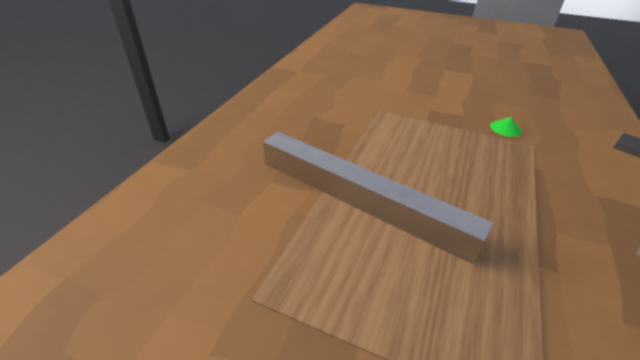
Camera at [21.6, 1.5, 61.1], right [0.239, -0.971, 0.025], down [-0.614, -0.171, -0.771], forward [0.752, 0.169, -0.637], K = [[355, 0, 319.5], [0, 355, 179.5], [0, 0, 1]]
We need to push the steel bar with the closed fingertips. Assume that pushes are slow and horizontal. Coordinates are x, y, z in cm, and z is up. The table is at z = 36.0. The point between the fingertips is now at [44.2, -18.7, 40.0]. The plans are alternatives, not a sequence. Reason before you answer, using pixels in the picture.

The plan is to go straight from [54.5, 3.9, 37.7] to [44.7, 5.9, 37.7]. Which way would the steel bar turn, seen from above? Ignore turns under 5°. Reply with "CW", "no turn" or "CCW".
Center of mass: [361, 188]
Path: [364, 157] to [326, 213]
Looking along the push, its line passes 1.7 cm right of the center of mass.
Pushing on the right turns it counterclockwise.
Answer: CCW

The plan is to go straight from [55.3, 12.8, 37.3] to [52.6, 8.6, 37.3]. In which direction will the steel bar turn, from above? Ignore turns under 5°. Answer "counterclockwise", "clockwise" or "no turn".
Center of mass: [361, 188]
Path: [290, 143] to [319, 162]
The line of the push goes through the center of mass.
That leaves almost no lever to turn it.
Answer: no turn

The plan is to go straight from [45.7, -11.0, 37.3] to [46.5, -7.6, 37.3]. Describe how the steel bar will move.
Center of mass: [361, 188]
Path: [517, 244] to [475, 230]
The line of the push goes through the center of mass.
That leaves almost no lever to turn it.
Answer: It slides along with almost no turn.

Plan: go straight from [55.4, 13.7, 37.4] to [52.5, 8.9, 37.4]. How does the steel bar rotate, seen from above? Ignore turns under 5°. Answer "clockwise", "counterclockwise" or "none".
Center of mass: [361, 188]
Path: [283, 141] to [316, 162]
The line of the push goes through the center of mass.
That leaves almost no lever to turn it.
Answer: none
